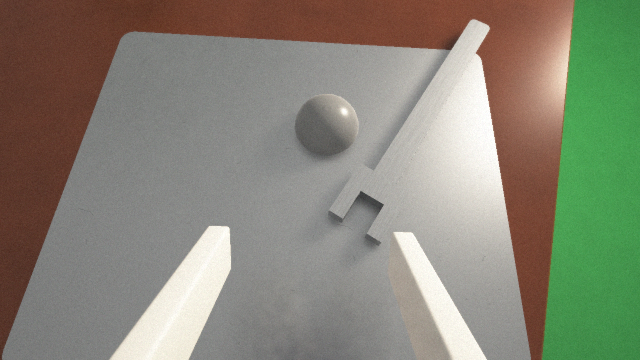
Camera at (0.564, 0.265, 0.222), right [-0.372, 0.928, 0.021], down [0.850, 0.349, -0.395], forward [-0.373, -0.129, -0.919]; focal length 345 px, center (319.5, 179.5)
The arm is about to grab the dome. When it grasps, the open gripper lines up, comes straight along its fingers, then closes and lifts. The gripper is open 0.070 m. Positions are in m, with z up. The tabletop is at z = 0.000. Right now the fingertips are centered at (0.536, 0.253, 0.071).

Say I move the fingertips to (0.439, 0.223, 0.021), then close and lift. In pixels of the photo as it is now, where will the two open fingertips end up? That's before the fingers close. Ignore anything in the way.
(274, 117) and (375, 120)

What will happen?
It slips out as the fingers close.

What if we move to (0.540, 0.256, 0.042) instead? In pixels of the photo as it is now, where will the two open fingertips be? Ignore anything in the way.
(244, 271) and (381, 275)

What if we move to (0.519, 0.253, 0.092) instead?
(238, 199) and (412, 205)
